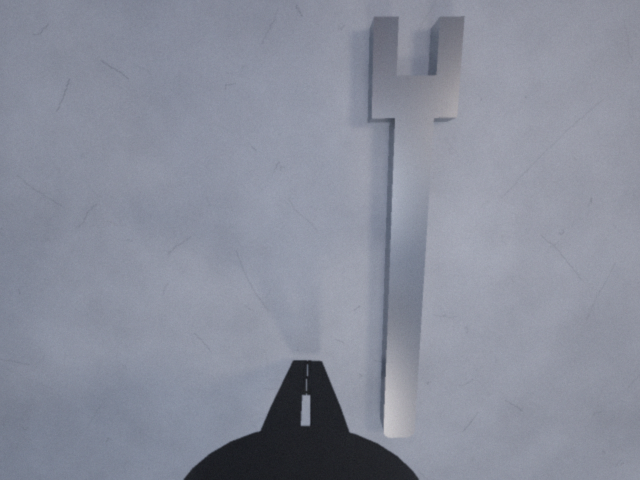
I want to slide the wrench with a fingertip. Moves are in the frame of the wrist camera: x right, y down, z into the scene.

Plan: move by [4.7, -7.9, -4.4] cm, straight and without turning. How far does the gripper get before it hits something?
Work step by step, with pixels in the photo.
Path of the gripper's tip: [307, 363] to [425, 205]
Height above the table: 0.5 cm to 3.3 cm
Nothing is in the way.
Answer: All the way

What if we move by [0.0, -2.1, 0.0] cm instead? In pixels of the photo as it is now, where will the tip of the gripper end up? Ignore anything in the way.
[307, 324]
